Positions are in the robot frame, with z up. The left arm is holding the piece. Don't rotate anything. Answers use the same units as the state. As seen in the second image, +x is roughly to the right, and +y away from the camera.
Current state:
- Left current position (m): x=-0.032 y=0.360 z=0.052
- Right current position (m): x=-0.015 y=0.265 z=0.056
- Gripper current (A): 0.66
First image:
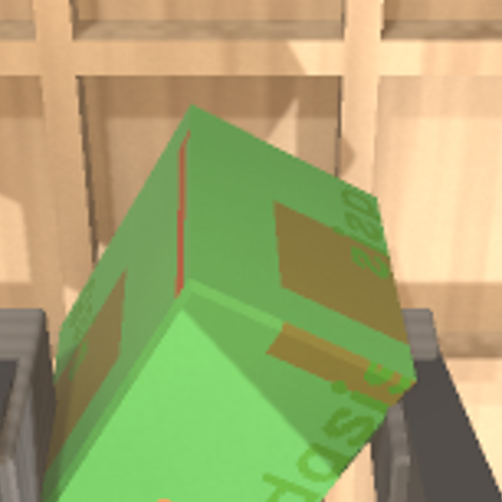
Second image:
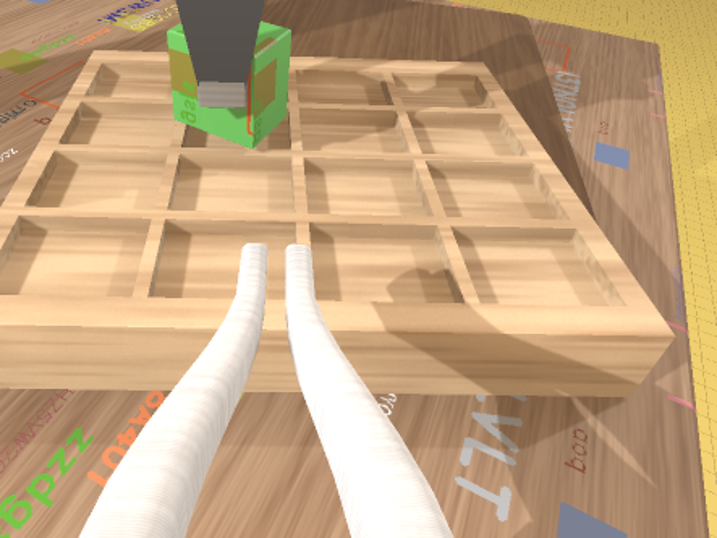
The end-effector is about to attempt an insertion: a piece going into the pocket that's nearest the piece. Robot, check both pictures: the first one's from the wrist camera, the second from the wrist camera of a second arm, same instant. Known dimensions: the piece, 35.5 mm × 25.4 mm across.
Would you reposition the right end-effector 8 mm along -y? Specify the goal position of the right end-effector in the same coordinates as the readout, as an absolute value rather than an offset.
x=-0.015 y=0.257 z=0.056
